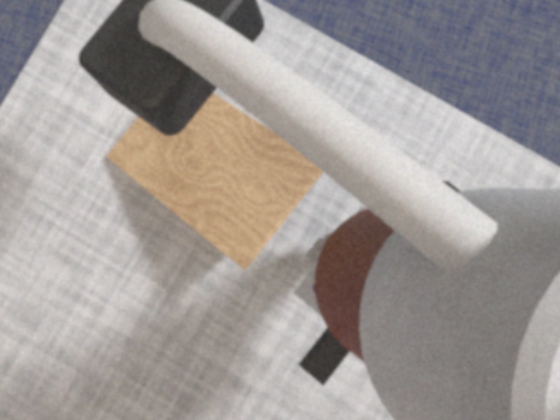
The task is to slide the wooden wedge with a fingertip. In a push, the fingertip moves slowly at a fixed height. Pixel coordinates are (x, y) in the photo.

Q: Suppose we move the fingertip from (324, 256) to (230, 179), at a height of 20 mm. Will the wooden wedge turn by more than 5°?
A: No

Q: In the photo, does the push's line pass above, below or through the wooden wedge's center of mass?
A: Through it

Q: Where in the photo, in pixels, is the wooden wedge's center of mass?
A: (224, 176)
